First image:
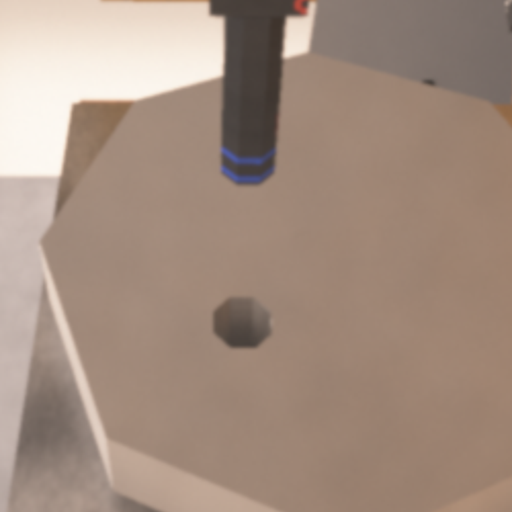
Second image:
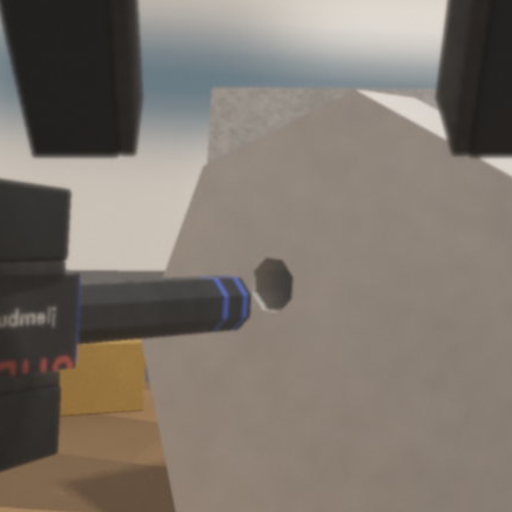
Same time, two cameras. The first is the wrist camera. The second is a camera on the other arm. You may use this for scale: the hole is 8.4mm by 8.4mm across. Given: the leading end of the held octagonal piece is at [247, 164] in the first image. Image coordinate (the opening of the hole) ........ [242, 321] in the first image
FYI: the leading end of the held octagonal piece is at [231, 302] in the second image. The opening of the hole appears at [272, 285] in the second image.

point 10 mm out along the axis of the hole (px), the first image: [244, 280]
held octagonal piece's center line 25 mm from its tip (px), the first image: [254, 26]
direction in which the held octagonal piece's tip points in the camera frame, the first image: [0.00, 0.75, 0.67]
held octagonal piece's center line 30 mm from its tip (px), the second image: [56, 314]
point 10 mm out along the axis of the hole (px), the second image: [228, 287]
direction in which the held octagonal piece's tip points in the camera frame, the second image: [0.70, 0.00, 0.71]
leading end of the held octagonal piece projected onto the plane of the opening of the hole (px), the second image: [327, 296]
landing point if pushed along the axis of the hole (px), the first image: [243, 256]

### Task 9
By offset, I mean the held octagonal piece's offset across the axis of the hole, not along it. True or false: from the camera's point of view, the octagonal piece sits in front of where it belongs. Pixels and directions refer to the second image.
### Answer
True

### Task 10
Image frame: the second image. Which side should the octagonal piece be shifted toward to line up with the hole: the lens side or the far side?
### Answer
the far side

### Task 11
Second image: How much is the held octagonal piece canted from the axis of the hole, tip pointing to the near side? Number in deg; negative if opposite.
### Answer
+1

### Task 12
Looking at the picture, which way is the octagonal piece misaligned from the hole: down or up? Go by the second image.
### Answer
Down

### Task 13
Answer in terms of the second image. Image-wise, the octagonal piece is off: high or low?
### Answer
Low
